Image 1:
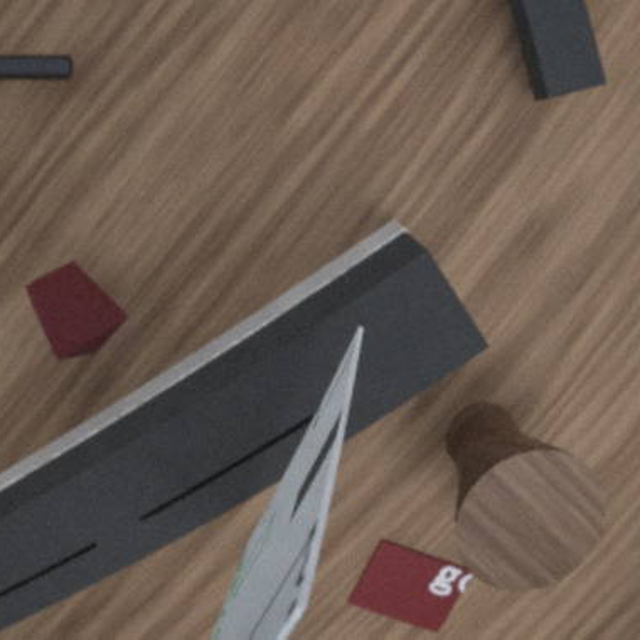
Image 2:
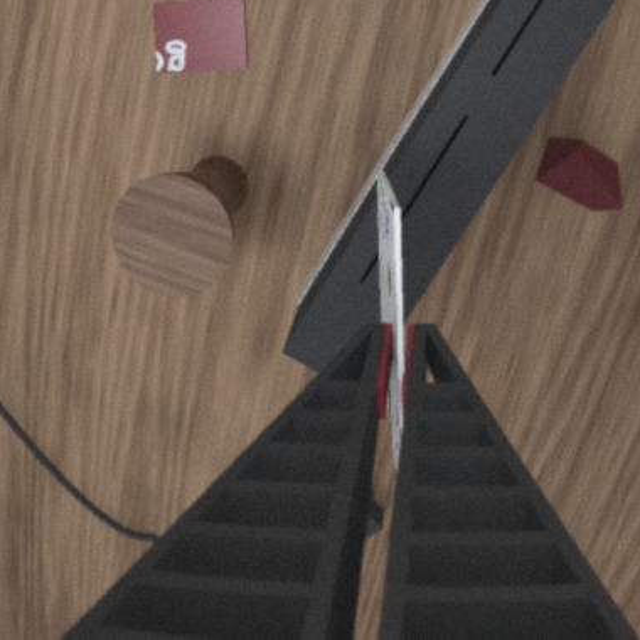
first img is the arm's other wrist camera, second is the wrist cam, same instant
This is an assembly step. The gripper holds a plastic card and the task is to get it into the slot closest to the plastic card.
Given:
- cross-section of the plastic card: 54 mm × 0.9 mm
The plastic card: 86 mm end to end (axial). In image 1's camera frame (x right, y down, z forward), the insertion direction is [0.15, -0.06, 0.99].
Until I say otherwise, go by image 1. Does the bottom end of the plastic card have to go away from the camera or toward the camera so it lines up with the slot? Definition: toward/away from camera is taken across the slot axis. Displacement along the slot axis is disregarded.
away

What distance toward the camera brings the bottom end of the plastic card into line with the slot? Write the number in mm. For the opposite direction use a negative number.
-11

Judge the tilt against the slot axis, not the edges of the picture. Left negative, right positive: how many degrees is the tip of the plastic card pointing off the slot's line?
7°

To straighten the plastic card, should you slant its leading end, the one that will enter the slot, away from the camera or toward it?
away

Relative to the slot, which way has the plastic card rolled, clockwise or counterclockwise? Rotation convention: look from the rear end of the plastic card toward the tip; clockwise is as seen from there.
counterclockwise

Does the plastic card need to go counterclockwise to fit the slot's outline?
No

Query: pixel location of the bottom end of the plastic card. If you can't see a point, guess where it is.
[302, 445]

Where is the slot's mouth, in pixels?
[240, 461]

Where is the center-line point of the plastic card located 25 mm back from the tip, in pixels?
[283, 507]

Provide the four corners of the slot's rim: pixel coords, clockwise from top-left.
[142, 515], [341, 395], [344, 400], [145, 520]

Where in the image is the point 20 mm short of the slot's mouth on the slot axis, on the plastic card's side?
[233, 498]

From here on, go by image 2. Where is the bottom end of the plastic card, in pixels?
[381, 270]

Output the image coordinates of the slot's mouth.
[412, 201]

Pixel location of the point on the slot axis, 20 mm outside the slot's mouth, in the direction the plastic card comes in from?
[411, 222]

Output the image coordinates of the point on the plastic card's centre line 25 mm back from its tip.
[385, 292]

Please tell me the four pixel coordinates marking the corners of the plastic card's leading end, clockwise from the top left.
[377, 170], [380, 170], [386, 366], [382, 366]

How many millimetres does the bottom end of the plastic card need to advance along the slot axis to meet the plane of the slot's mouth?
15 mm

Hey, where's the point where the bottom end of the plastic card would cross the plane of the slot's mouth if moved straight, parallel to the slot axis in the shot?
[383, 251]

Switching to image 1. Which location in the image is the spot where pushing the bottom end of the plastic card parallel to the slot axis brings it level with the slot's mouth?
[302, 420]

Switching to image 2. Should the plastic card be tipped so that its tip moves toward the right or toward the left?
Its tip should move toward the right.
